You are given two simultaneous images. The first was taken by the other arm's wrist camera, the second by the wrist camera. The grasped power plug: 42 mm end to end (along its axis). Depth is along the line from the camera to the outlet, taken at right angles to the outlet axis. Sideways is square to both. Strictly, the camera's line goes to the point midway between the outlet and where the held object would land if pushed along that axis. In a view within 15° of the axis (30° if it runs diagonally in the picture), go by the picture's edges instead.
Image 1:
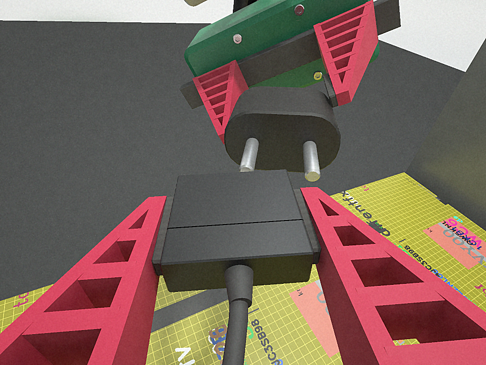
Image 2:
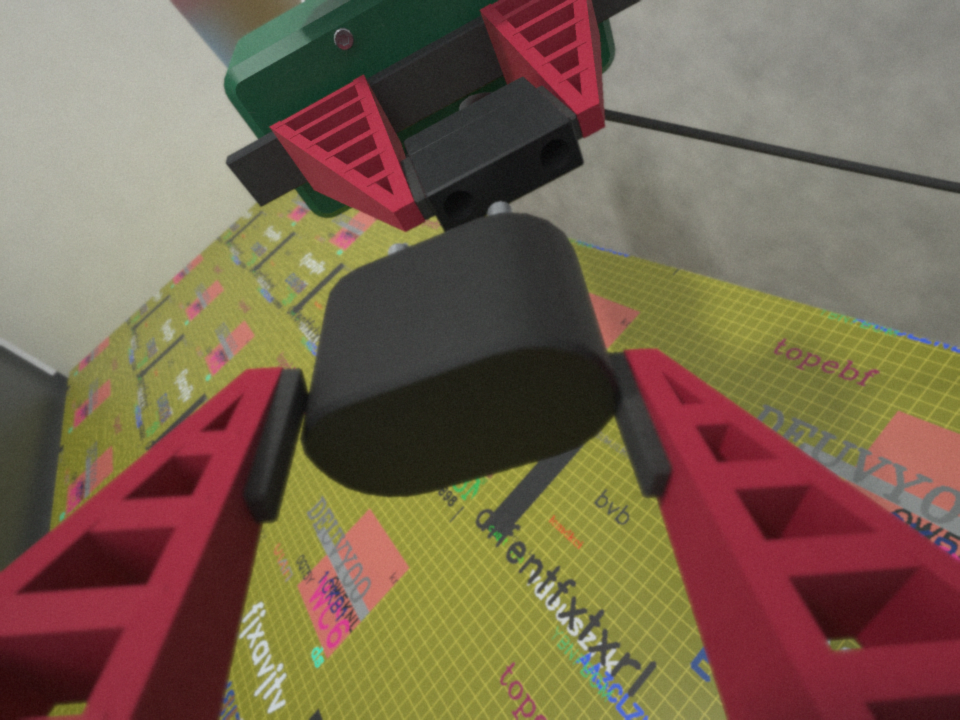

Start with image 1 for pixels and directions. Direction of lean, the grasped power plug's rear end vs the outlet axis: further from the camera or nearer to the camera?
Further

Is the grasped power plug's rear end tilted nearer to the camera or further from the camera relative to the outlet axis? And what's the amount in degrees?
Further, 2 deg

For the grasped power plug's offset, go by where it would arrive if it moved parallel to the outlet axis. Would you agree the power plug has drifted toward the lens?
No

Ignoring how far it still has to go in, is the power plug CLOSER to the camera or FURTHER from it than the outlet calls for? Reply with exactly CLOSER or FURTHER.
FURTHER

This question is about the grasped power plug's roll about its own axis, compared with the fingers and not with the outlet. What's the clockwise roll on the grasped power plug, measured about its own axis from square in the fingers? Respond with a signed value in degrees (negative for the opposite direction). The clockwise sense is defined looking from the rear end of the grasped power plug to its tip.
-23

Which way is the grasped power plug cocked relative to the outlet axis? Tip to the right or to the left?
Left

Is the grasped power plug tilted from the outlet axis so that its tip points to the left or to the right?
Left

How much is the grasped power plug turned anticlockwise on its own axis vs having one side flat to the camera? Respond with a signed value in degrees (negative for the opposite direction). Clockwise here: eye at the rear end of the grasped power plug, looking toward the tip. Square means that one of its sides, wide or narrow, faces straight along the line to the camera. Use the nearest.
1
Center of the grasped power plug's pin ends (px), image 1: [278, 174]
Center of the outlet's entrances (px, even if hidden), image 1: [233, 185]
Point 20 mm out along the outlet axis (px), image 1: [231, 147]
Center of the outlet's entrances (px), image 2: [506, 180]
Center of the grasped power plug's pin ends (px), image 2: [449, 232]
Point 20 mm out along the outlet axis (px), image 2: [543, 234]
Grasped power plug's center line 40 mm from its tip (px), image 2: [458, 416]
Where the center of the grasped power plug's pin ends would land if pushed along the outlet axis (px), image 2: [443, 218]
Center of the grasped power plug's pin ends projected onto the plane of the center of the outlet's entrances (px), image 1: [282, 185]
